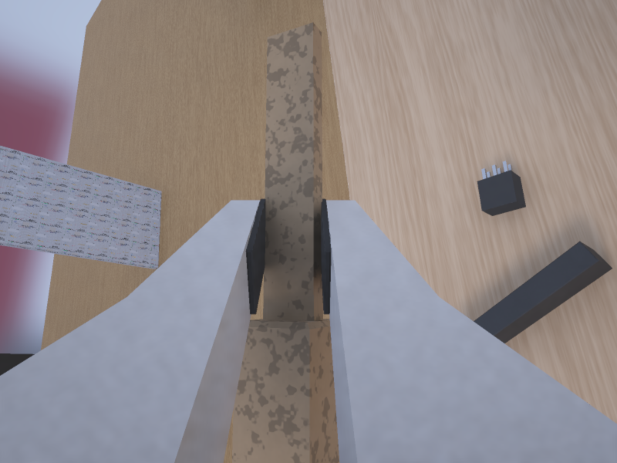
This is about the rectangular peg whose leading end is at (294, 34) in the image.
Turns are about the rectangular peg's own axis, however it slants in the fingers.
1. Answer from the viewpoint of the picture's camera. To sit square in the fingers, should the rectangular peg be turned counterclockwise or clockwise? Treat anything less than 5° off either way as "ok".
clockwise
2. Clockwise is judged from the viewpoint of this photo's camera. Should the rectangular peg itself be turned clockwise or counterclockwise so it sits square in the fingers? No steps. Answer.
clockwise
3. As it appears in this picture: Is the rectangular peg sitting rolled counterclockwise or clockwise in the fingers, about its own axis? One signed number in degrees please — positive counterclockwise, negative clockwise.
28
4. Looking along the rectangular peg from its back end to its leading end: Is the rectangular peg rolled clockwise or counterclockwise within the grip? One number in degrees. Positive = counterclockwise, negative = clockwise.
28
